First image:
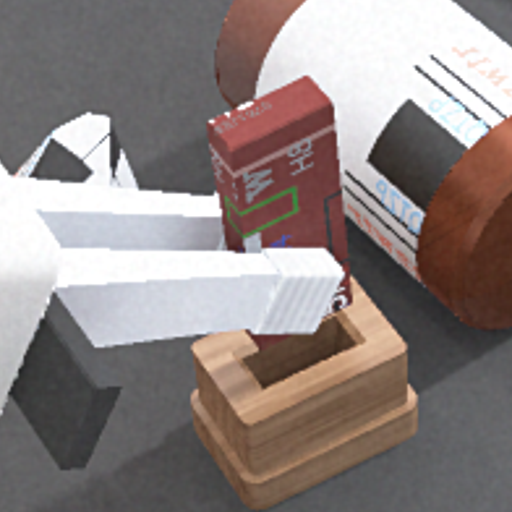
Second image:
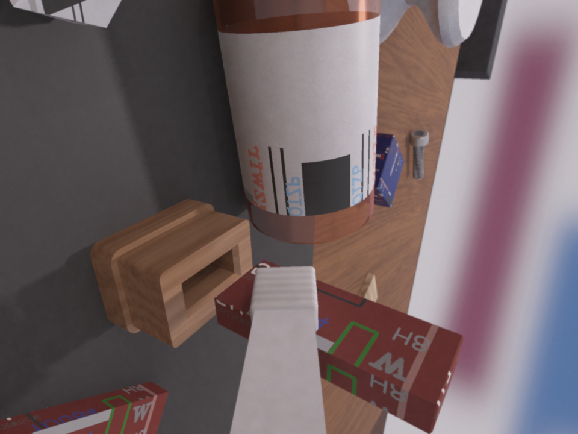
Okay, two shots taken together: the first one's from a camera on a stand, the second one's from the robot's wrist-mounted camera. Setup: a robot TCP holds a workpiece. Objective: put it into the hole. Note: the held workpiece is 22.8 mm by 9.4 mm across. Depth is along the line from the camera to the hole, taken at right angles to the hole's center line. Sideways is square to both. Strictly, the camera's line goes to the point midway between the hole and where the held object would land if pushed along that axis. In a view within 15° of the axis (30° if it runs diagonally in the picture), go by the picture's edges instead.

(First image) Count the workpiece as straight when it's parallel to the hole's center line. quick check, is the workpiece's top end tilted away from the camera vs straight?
no
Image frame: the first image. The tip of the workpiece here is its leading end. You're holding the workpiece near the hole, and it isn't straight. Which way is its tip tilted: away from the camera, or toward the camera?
away
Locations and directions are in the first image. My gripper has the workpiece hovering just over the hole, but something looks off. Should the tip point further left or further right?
Further left.
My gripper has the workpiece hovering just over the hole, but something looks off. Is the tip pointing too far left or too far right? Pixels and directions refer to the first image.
Too far right.
